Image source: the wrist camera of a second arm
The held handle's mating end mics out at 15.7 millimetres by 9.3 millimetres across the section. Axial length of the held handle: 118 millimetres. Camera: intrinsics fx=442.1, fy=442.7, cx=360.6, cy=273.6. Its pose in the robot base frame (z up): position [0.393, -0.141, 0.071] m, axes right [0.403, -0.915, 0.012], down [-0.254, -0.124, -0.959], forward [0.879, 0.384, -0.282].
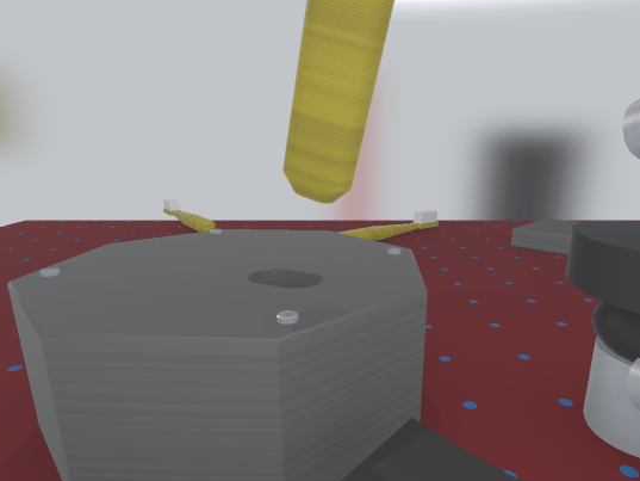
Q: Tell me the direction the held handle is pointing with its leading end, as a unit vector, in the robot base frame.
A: [0.13, 0.29, -0.95]

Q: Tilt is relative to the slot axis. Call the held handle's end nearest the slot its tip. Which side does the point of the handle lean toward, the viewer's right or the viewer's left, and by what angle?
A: The viewer's left, 10°

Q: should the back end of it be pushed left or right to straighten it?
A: left

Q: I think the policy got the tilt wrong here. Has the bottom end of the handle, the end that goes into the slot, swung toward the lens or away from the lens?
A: away

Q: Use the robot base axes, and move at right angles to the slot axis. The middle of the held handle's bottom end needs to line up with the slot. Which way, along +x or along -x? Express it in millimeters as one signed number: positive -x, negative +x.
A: -2.0

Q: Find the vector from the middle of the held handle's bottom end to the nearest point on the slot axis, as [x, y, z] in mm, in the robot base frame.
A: [2.0, 9.6, 0.0]

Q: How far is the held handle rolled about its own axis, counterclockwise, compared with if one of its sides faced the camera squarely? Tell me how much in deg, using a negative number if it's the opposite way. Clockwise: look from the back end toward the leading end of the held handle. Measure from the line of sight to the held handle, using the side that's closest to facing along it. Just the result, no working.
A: -22

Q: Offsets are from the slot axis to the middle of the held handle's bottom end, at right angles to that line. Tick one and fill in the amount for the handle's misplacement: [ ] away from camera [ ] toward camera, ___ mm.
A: Toward camera, 6.8 mm

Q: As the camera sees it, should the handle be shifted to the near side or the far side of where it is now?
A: the far side

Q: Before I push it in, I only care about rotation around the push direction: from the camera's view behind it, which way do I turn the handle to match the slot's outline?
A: Clockwise
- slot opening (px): [285, 278]
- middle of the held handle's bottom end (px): [314, 195]
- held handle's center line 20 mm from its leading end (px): [331, 101]
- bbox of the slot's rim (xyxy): [247, 269, 323, 288]
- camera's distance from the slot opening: 11.0 cm
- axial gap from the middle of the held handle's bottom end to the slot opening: 20.9 mm
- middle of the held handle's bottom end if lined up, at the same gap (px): [282, 192]
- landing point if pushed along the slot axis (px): [315, 285]
